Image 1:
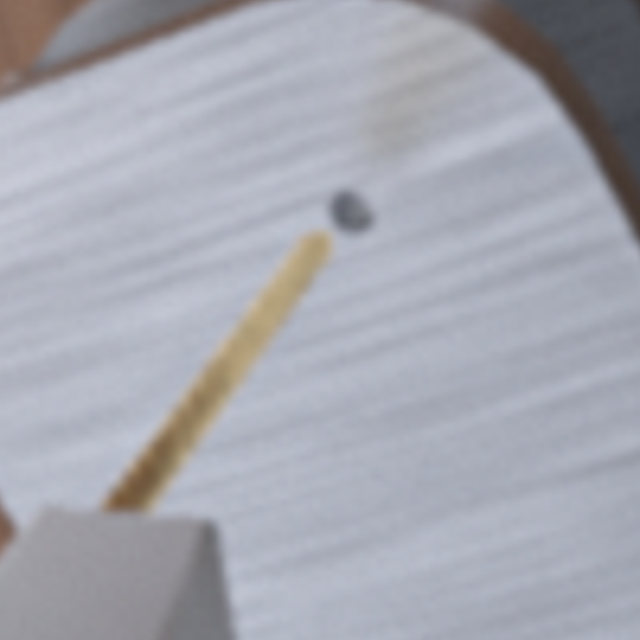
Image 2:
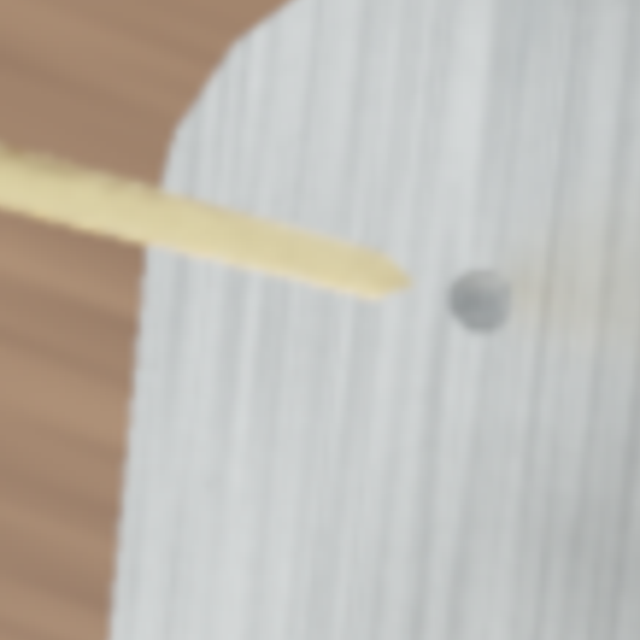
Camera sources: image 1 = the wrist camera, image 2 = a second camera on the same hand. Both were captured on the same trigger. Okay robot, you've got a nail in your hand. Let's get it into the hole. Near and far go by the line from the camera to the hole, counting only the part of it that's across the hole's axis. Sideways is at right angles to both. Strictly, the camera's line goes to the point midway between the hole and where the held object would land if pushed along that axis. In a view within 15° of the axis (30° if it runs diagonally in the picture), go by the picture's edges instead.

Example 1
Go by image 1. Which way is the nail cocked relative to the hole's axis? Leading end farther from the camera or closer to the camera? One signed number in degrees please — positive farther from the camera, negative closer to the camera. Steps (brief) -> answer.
Leading end at [328, 231]
30 mm back along its center line: [197, 410]
If it were straight, that would be at [180, 459]
The difference has a component of 47.7 px closer to the camera
At about 14.05 px/mm, that's 47.7 / 14.05 = 3.4 mm
Its rear end leans asin(3.4 / 30) = 7° that way, so its leading end points farther from the camera
So: 7
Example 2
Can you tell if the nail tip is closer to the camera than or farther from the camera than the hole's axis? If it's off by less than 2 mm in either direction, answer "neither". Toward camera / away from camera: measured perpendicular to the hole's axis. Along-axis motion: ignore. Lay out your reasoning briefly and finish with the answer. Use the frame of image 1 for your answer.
Image 1: leading end at [328, 231], hole at [351, 212]
Image 2: leading end at [411, 283], hole at [481, 300]
Let g be the gap along the axis, d the offset away from image 1's camera, and s the offset to the right in image 1
s ≈ -0.6 mm
In image 1 it looks 1.9 mm out along the axis: 0.5 g + 0.86 d = 1.9
In image 2 it looks 3.0 mm out along the axis: 0.37 g - 0.45 d - 0.81 s = 3.0
Solving: g = 5.6 mm, d = -1.0 mm
So: neither
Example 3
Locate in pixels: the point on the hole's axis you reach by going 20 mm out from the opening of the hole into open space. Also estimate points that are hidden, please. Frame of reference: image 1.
[265, 348]
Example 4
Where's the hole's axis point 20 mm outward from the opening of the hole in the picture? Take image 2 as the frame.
[284, 285]
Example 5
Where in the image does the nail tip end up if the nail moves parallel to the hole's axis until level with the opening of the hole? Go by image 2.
[460, 288]
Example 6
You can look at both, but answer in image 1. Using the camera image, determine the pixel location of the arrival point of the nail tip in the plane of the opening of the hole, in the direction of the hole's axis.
[349, 197]
